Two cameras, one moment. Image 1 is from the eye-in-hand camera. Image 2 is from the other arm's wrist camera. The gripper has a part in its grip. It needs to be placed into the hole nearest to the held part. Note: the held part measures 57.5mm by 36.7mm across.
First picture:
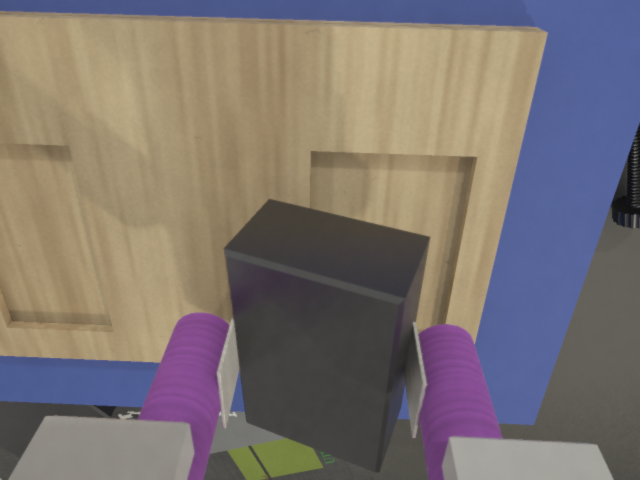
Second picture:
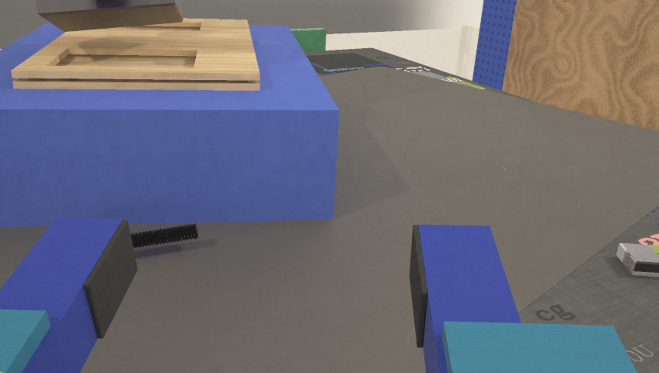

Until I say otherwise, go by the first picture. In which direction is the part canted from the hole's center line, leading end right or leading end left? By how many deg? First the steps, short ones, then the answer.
Leading end at (342, 310)
20 mm back along its center line: (311, 369)
If it were straight, that would be at (342, 368)
The difference has a component of 32.3 px left
At about 4.57 px/mm, that's 32.3 / 4.57 = 7.1 mm
Its tail end leans asin(7.1 / 20) = 21° that way, so its leading end points right
=> right, 21°

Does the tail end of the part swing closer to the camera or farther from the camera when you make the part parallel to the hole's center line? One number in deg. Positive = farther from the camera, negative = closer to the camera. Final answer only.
-4

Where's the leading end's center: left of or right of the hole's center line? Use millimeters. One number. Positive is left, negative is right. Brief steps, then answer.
Leading end at (342, 310), hole at (382, 260)
Gap along the axis ≈ 15.2 mm
Pushed straight in, it lands at (342, 275)
Its miss has a component of 41.2 px left
Scale that way ≈ 3.7 px/mm
Offset = 41.2 / 3.7 = 11.1 mm
=> 11.1

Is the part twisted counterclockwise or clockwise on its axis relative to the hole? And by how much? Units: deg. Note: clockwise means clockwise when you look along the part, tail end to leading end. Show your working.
Across its leading end, its midline runs from (279, 291) to (410, 330)
Matched to the hole, that would run from (279, 292) to (410, 329)
So it's rolled about 1° clockwise
=> clockwise, 1°

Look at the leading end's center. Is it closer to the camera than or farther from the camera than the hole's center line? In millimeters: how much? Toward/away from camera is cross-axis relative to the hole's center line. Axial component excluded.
farther, 4.2 mm

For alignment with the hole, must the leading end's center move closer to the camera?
yes

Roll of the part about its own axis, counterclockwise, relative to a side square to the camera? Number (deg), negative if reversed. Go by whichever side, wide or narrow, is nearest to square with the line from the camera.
18
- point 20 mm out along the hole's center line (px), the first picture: (388, 306)
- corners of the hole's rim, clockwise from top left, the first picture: (310, 151), (477, 156), (440, 347), (307, 342)
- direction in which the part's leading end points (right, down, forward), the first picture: [0.38, -0.55, 0.74]
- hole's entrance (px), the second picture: (127, 57)
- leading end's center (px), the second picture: (116, 19)
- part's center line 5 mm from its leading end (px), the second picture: (114, 8)
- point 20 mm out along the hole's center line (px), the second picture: (124, 12)
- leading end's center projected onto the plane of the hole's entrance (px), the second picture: (118, 52)

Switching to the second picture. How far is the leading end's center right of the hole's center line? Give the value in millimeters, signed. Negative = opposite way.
-3.7

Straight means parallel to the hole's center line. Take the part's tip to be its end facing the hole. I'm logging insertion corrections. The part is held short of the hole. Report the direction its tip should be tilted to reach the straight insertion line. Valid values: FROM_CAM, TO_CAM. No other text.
FROM_CAM

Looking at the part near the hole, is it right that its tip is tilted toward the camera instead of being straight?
Yes
